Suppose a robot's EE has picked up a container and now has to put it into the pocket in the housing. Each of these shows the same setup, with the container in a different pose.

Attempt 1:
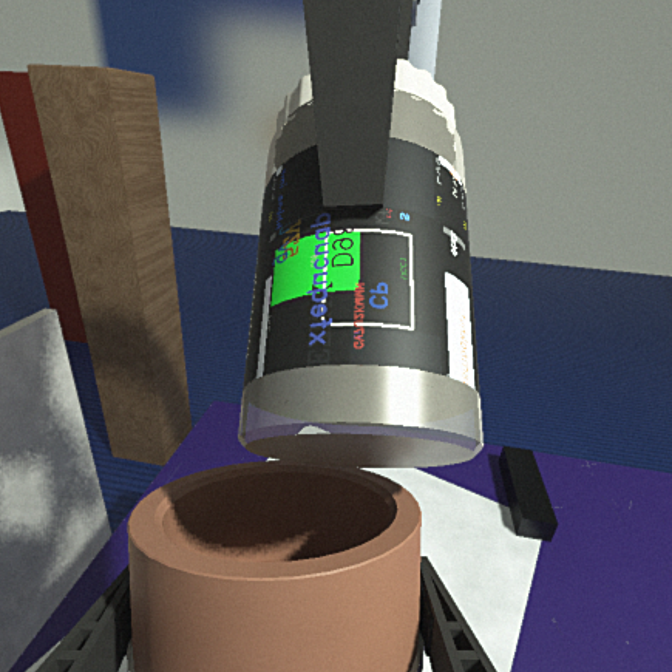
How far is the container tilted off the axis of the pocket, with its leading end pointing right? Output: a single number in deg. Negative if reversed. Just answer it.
-2.9

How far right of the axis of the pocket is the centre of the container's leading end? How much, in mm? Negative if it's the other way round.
+22

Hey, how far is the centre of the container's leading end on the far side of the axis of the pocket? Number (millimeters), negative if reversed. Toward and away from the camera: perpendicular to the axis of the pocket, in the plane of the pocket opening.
-12
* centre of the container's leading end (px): (357, 454)
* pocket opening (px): (278, 501)
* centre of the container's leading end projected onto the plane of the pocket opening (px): (357, 518)
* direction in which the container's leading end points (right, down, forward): [-0.05, 0.95, -0.32]

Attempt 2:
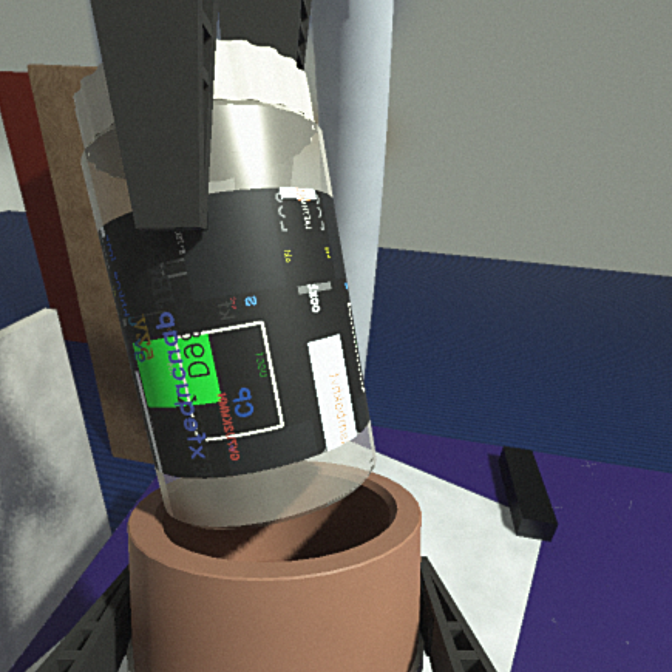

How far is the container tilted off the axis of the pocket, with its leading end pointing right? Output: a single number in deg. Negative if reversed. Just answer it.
+10.4

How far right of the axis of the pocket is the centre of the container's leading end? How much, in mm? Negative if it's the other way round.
-1

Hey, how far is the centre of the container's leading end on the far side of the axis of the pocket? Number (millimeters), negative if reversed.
+4
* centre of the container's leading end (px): (273, 477)
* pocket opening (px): (278, 501)
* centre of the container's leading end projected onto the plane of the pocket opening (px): (273, 495)
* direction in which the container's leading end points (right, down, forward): [0.18, 0.97, 0.15]

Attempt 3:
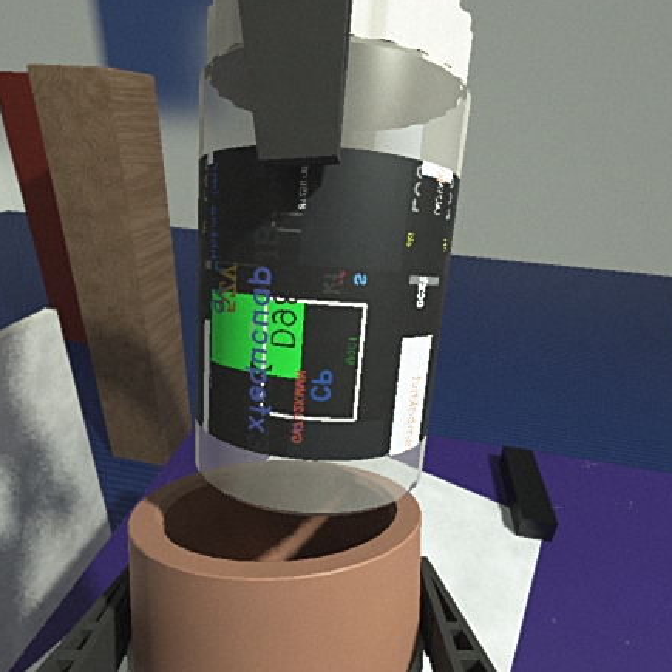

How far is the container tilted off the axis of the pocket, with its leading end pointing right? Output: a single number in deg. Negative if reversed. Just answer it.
-3.7

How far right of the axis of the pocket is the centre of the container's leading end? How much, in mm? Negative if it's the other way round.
+9

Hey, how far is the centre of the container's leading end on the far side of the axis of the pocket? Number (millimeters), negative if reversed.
-3
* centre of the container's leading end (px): (308, 460)
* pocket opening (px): (278, 501)
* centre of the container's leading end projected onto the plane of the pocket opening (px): (309, 504)
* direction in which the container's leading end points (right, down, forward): [-0.07, 0.97, 0.22]

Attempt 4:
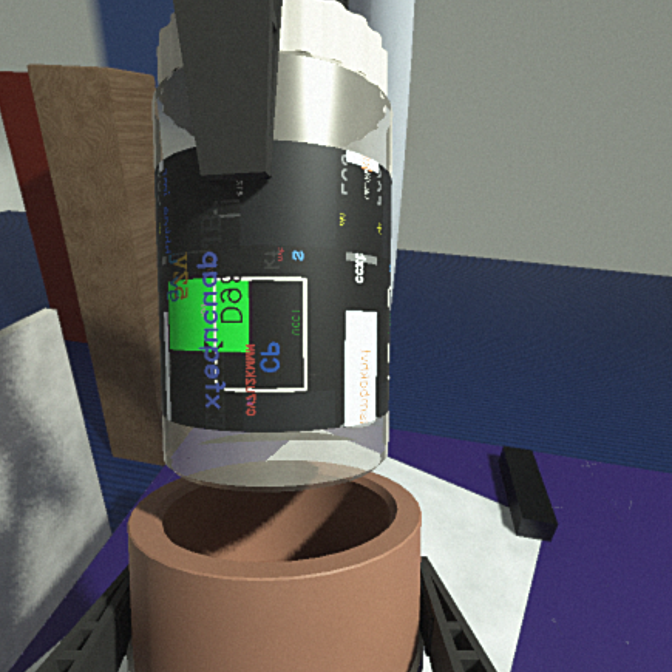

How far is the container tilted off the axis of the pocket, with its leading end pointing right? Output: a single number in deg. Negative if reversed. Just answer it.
0.0

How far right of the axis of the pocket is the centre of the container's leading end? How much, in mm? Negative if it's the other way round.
0

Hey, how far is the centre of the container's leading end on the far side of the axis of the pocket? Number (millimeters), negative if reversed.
0
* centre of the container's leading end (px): (278, 454)
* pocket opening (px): (278, 501)
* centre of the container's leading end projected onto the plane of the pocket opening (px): (278, 501)
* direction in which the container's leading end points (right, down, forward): [0.00, 1.00, 0.09]

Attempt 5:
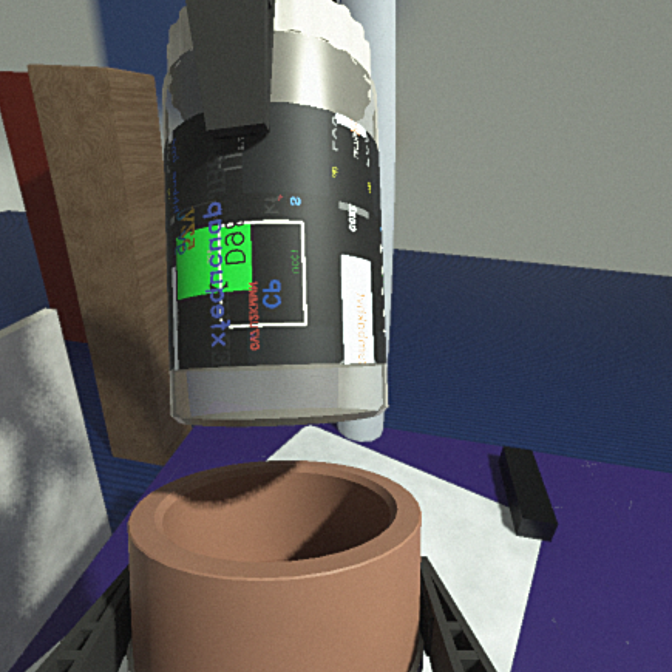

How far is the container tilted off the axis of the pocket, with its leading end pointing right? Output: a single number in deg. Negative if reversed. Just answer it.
+1.3

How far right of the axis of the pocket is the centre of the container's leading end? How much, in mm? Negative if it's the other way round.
+1

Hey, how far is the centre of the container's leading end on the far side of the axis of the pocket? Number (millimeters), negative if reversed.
+5
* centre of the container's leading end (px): (281, 415)
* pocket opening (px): (278, 501)
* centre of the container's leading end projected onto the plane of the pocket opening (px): (282, 495)
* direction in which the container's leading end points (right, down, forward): [0.03, 1.00, -0.02]

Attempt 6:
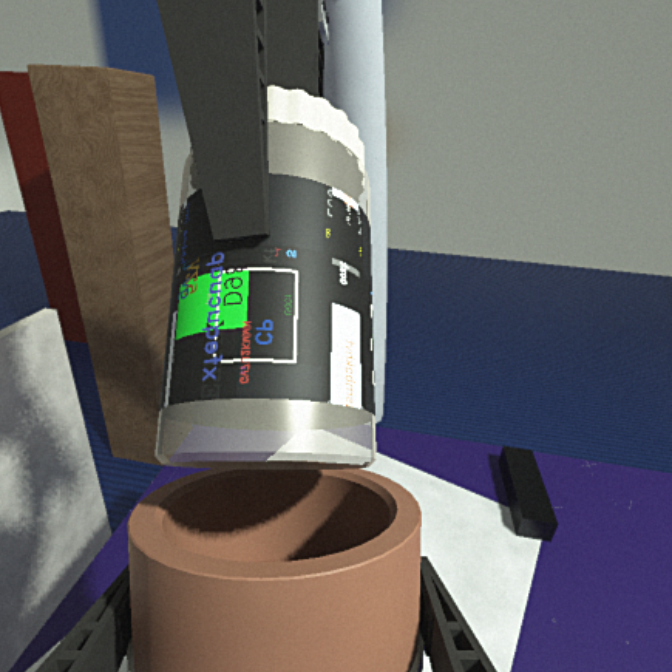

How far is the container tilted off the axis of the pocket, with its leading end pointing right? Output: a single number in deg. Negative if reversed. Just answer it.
-2.5

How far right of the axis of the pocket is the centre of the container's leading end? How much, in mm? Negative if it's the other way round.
-3

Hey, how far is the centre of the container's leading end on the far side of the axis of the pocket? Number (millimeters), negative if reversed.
+1
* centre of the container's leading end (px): (268, 466)
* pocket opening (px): (278, 501)
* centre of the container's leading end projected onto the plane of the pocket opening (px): (268, 500)
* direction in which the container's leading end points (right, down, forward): [-0.01, 0.97, -0.25]

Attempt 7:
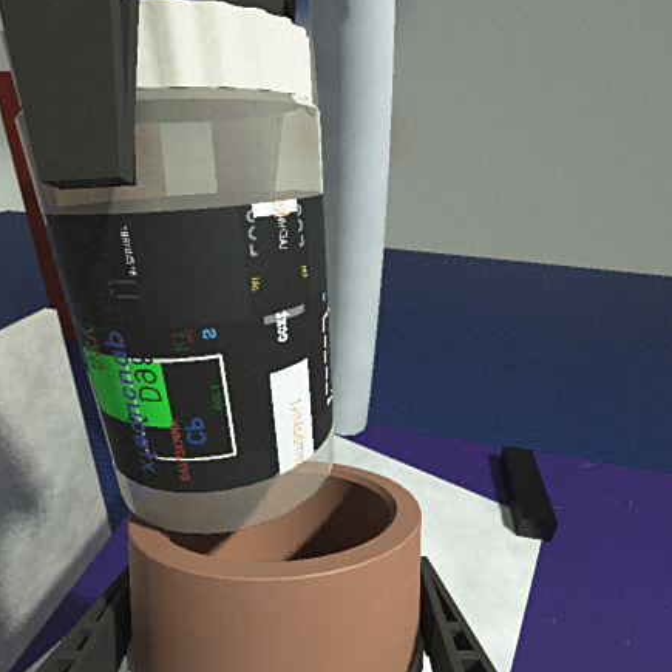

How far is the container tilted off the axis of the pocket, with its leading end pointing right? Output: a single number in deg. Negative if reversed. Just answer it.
+5.5

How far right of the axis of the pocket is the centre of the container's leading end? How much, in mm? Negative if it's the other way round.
-14

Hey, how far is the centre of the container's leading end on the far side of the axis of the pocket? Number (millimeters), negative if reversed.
+9
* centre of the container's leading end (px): (232, 462)
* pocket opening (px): (278, 501)
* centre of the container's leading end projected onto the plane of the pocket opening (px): (232, 492)
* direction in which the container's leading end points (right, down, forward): [0.05, 0.91, 0.41]

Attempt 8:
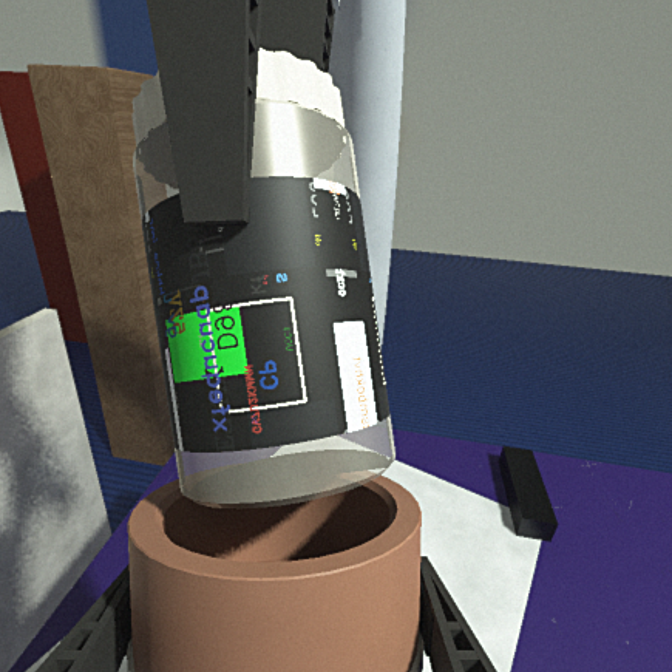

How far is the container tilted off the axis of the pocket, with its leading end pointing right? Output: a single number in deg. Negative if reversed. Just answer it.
+7.6

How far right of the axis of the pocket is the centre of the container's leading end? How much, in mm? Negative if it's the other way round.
+4

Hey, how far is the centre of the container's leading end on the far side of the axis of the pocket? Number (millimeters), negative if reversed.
+3
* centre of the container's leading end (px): (290, 473)
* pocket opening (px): (278, 501)
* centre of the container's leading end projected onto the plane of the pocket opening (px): (290, 497)
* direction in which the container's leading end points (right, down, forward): [0.14, 0.99, 0.02]
